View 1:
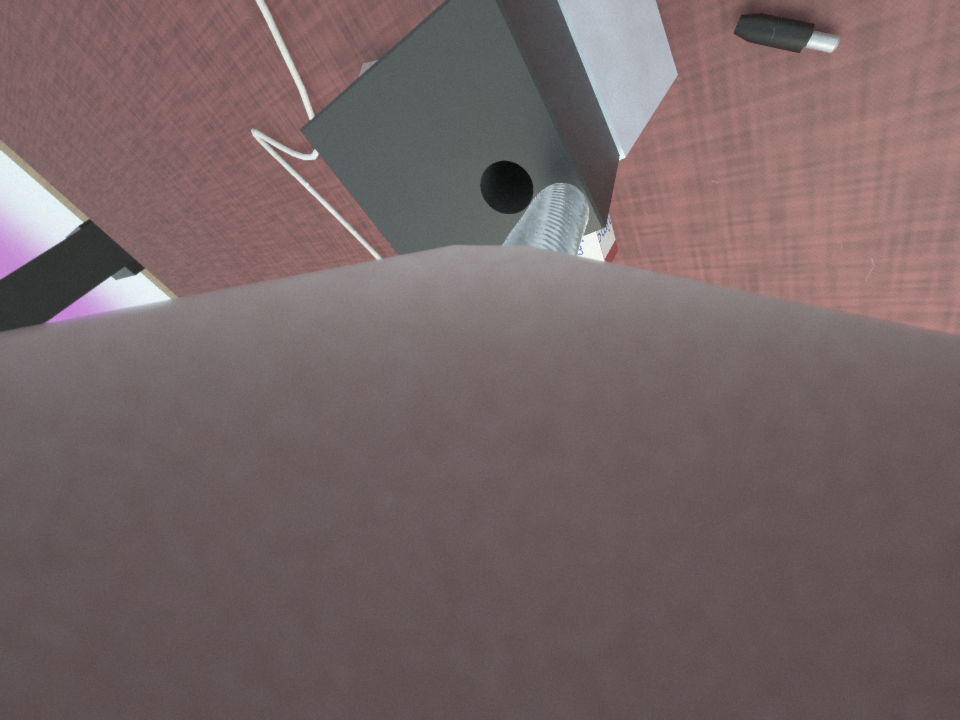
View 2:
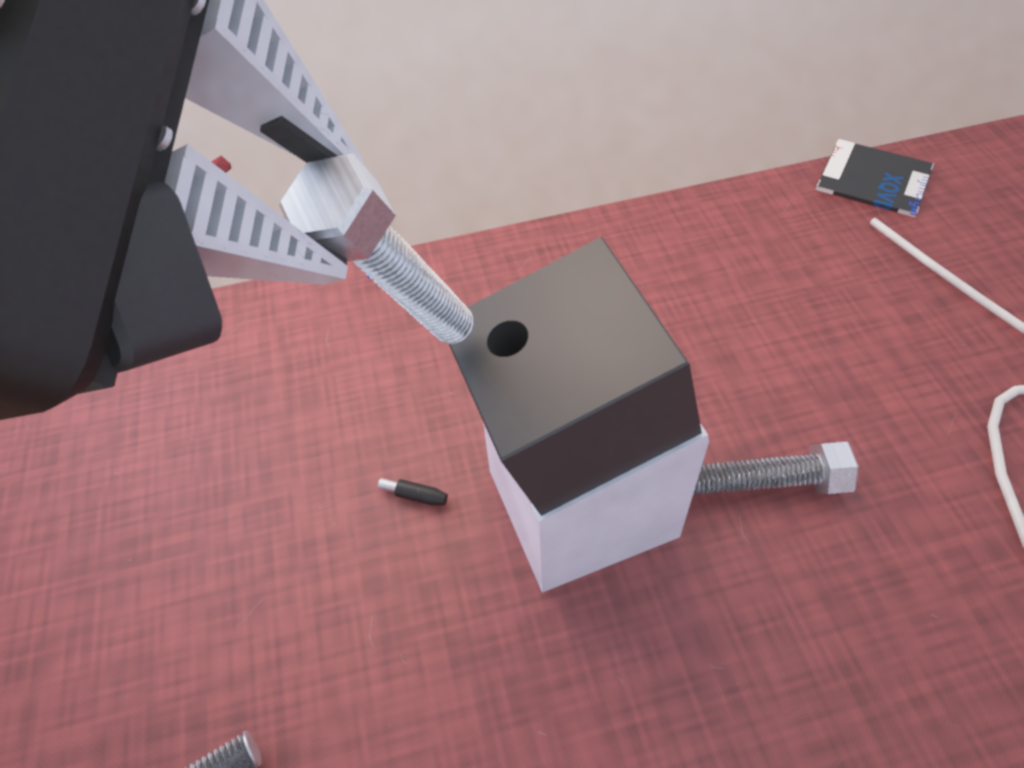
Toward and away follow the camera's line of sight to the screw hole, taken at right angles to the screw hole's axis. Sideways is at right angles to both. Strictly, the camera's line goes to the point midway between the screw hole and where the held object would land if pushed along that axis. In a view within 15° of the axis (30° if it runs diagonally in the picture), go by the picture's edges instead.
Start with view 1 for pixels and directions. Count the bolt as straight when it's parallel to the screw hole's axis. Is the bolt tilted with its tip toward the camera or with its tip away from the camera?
It's tilted 11° with its tip away from the camera.

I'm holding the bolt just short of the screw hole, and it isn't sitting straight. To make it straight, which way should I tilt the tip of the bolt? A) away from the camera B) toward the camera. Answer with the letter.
B

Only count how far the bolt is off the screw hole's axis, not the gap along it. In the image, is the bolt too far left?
No

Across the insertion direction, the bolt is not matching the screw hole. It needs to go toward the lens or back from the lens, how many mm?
Back from the lens, 6.0 mm.

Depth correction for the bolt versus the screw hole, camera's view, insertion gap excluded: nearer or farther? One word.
farther

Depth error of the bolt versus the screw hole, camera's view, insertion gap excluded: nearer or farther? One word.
nearer
